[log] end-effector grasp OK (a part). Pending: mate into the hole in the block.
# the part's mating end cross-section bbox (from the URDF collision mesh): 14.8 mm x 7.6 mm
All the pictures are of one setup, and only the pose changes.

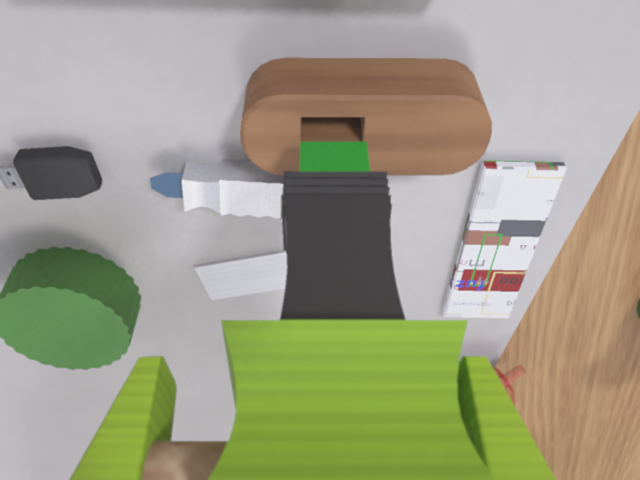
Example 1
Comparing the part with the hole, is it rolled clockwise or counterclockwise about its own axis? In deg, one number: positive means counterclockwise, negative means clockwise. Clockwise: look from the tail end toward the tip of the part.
0
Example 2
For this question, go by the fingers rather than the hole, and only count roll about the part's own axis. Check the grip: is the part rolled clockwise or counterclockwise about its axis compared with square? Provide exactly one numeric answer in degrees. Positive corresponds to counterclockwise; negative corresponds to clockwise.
0
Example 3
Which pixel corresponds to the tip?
(333, 154)
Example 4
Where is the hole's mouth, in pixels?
(332, 131)
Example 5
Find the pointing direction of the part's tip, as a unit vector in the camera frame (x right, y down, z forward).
[-0.01, -0.69, 0.72]

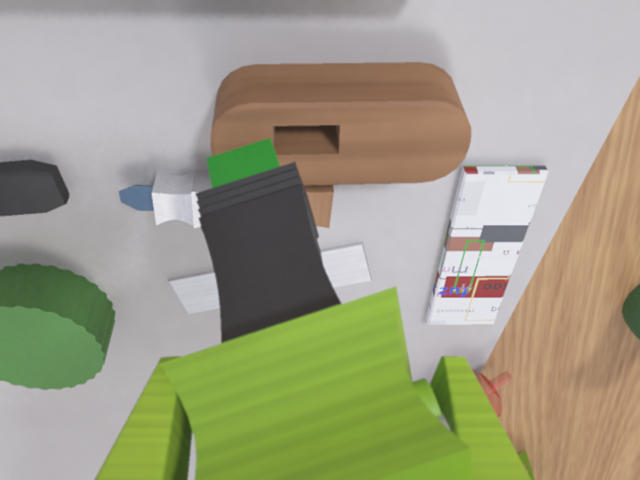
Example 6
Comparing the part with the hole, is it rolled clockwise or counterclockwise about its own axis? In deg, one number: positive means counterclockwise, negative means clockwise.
12
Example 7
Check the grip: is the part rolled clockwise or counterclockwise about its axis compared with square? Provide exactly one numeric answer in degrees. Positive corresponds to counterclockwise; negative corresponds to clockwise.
12
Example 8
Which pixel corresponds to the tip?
(243, 160)
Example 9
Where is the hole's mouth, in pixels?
(306, 140)
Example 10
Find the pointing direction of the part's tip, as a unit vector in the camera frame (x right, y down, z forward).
[-0.24, -0.67, 0.71]
